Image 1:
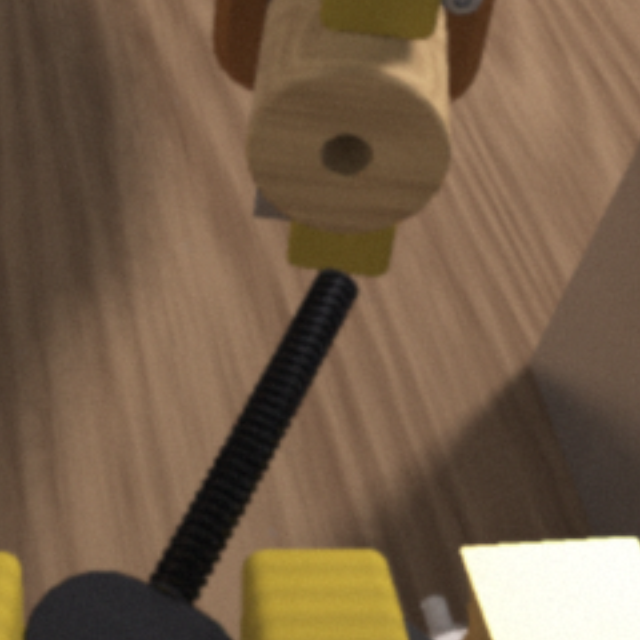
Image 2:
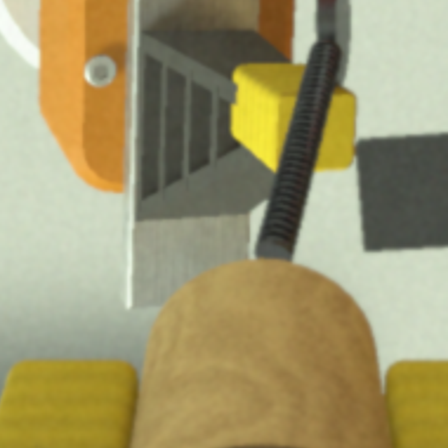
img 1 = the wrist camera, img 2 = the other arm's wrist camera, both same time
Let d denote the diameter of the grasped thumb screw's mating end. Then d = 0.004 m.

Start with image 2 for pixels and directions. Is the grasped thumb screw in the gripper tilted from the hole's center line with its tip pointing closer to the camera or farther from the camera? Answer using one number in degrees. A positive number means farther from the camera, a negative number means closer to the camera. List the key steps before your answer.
Tip at [273, 256]
30 mm back along its center line: [324, 60]
If it were straight, that would be at [270, 129]
The difference has a component of 75.7 px closer to the camera
At about 7.98 px/mm, that's 75.7 / 7.98 = 9.5 mm
Its tail end leans asin(9.5 / 30) = 18° that way, so its tip points farther from the camera
So: +18
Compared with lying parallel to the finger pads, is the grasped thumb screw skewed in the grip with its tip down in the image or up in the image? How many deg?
28 degrees down
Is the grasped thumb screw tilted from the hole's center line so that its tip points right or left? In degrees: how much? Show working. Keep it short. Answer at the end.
Tip at [273, 256]
30 mm back along its center line: [324, 60]
If it were straight, that would be at [270, 129]
The difference has a component of 52.9 px right
At about 8.59 px/mm, that's 52.9 / 8.59 = 6.2 mm
Its tail end leans asin(6.2 / 30) = 12° that way, so its tip points left
So: 12 degrees left
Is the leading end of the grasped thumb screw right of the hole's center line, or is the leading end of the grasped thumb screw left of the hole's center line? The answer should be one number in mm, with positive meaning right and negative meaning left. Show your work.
Tip at [273, 256], hole at [261, 358]
Gap along the axis ≈ 17.0 mm
Pushed straight in, it lands at [274, 359]
Its miss has a component of 13.3 px right
Scale that way ≈ 12.16 px/mm
Offset = 13.3 / 12.16 = 1.1 mm
So: +1.1
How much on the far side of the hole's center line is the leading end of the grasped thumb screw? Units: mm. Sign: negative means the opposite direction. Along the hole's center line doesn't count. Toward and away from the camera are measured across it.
+0.1
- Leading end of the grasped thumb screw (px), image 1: [338, 283]
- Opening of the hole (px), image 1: [346, 156]
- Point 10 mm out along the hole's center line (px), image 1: [342, 221]
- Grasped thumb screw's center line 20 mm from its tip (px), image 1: [237, 471]
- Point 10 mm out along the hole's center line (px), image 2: [261, 294]
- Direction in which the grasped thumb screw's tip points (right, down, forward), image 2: [-0.20, 0.59, -0.78]
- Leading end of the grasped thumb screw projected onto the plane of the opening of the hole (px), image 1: [345, 165]
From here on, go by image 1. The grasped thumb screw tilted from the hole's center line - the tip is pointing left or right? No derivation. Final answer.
Right
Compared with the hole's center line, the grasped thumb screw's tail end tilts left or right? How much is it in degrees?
19 degrees left
